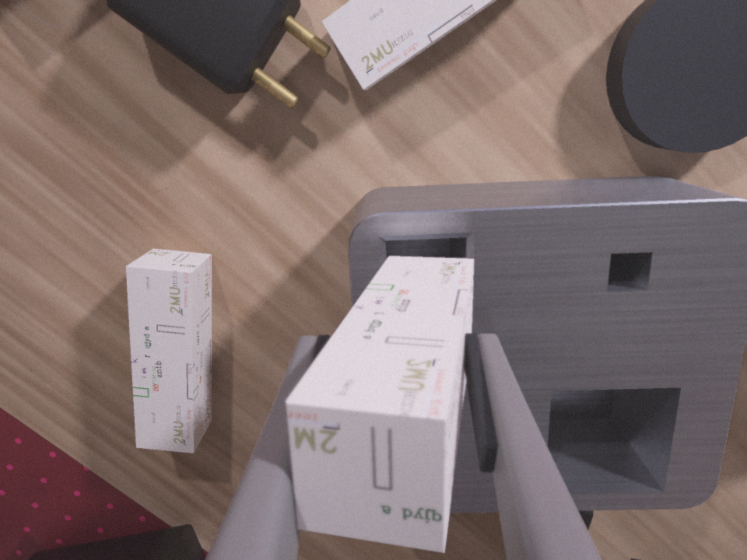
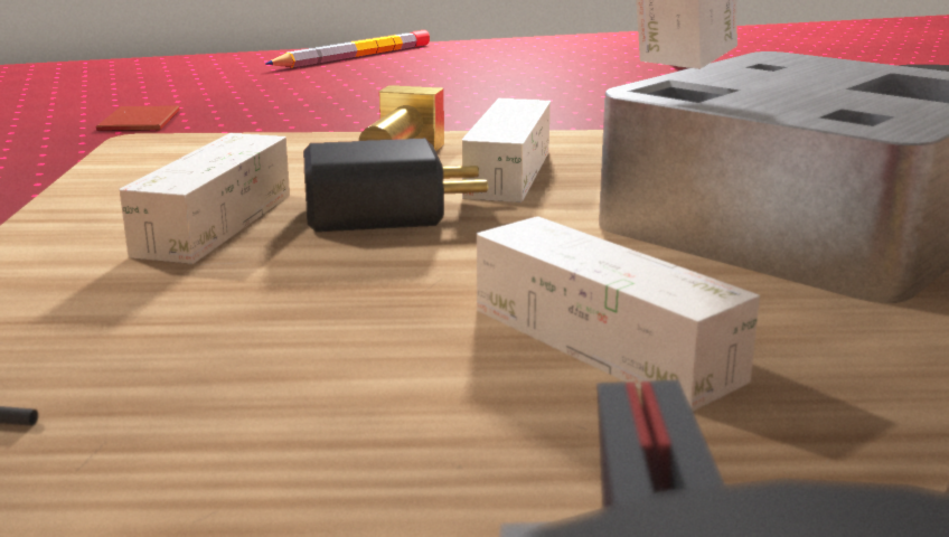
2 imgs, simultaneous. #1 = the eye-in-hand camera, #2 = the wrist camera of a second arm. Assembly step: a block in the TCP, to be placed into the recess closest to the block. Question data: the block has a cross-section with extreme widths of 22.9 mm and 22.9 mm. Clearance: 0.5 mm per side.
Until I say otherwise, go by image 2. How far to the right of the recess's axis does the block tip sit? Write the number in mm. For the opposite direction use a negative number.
1
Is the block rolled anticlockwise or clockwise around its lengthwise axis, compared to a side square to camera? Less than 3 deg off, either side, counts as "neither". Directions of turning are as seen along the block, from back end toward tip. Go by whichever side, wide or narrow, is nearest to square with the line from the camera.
Clockwise
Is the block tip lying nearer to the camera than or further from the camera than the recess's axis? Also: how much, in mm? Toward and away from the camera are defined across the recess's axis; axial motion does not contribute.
0 mm
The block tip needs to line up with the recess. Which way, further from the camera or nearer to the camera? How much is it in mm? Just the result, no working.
0 mm
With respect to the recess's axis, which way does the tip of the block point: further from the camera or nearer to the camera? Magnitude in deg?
Further, 9.9 deg
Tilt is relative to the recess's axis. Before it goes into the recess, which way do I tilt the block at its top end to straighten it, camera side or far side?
Far side
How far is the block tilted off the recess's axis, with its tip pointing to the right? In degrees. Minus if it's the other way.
6.3
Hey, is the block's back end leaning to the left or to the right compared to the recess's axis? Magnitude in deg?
Left, 6.3 deg
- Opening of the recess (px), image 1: (427, 279)
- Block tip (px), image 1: (430, 296)
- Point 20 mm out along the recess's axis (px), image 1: (432, 303)
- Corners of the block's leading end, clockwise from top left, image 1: (389, 255), (473, 258), (471, 337), (390, 331)
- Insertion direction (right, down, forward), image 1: [0.03, -0.32, 0.95]
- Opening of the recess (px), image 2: (683, 90)
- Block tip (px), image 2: (688, 54)
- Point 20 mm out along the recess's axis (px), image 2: (687, 30)
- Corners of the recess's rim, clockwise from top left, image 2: (633, 91), (671, 81), (732, 90), (696, 101)
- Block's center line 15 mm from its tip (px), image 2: (686, 9)
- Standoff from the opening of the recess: 12 mm
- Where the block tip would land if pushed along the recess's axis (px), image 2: (685, 91)
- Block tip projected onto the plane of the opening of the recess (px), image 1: (427, 282)
